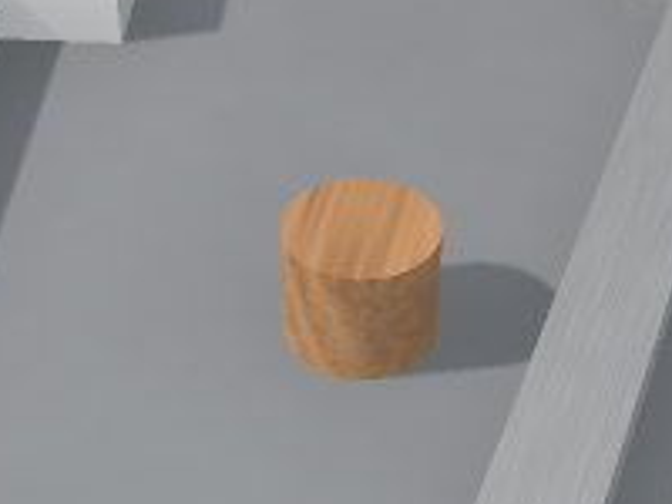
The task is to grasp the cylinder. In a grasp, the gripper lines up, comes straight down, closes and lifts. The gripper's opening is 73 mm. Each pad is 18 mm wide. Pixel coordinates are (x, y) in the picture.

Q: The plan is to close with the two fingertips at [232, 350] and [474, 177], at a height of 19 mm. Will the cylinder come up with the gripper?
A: Yes
